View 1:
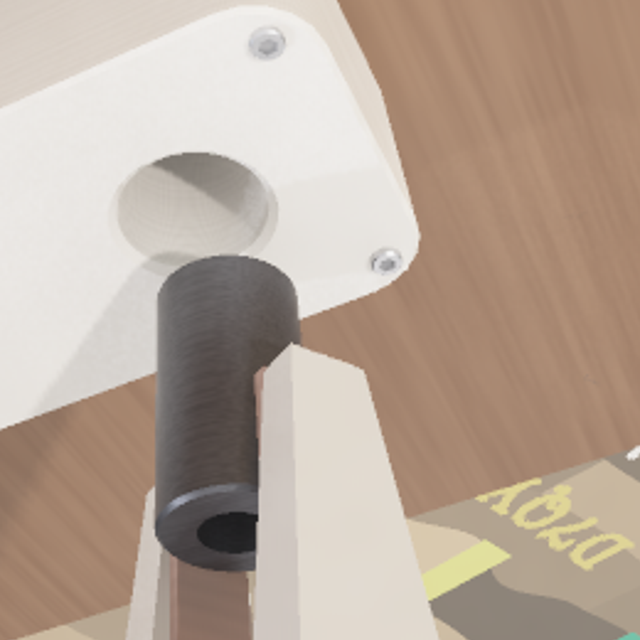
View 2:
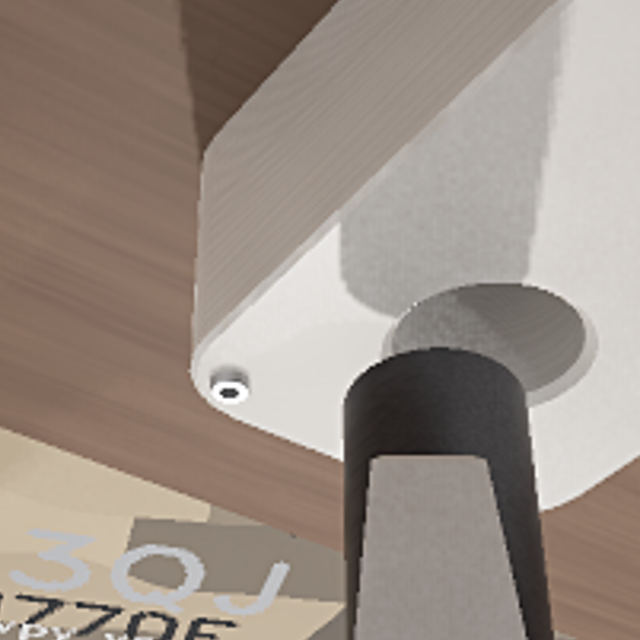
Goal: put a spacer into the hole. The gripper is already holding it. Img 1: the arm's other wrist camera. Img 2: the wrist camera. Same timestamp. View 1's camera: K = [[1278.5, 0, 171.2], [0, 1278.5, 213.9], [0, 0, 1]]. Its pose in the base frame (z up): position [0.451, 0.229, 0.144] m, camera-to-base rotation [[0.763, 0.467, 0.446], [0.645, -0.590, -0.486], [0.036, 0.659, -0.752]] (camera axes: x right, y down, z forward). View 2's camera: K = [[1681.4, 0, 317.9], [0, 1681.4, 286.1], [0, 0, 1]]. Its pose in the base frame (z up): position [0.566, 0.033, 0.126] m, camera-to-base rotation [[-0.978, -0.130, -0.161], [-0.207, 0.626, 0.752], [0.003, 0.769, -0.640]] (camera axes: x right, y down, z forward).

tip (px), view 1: (227, 302)
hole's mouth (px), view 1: (193, 217)
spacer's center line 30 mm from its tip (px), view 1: (235, 524)
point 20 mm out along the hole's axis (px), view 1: (202, 338)
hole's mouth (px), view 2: (489, 352)
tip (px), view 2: (434, 409)
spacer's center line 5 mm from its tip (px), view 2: (437, 452)
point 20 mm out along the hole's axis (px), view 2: (504, 531)
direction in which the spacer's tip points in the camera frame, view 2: [0.00, -0.71, 0.70]
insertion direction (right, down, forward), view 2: [0.00, -0.77, 0.64]
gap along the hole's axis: 9.1 mm
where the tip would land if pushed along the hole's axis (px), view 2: (430, 331)
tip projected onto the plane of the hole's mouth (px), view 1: (222, 250)
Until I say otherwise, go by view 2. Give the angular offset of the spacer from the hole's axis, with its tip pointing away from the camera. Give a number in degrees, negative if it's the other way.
+5
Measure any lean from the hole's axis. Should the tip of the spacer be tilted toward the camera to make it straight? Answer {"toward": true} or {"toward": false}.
{"toward": true}
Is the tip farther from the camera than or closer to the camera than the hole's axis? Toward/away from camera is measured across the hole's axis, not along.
closer
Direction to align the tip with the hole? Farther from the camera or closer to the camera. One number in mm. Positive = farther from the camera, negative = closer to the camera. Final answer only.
+3.8
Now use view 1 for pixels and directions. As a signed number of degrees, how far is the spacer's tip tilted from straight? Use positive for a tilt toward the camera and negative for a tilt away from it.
+4°
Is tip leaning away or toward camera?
toward
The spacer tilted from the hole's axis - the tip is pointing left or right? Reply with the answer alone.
right
